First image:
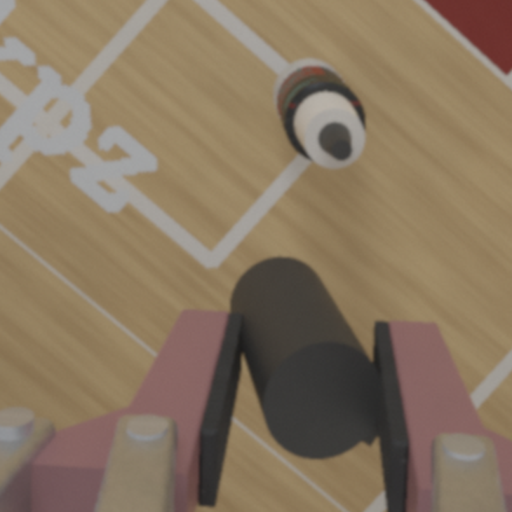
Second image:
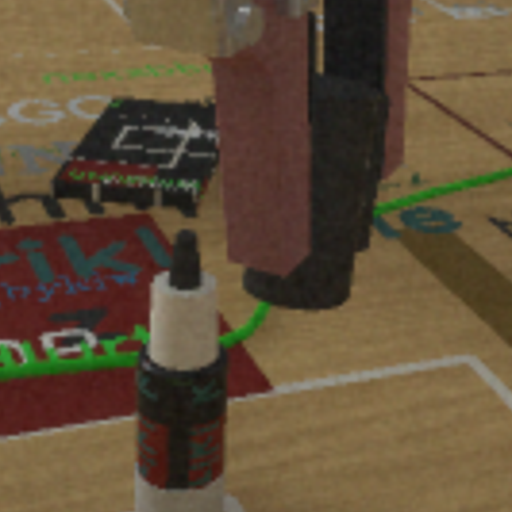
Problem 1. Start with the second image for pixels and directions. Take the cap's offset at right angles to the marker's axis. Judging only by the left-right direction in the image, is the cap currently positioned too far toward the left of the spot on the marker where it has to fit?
No

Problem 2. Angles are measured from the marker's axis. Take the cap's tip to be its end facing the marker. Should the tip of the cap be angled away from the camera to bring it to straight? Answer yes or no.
yes

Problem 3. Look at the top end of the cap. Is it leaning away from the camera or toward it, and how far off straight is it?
Away from the camera, 6 degrees

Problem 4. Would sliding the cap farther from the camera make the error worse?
No

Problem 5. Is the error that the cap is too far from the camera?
No

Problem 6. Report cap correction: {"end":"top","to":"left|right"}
{"end":"top","to":"left"}

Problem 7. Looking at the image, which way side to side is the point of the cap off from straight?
Left
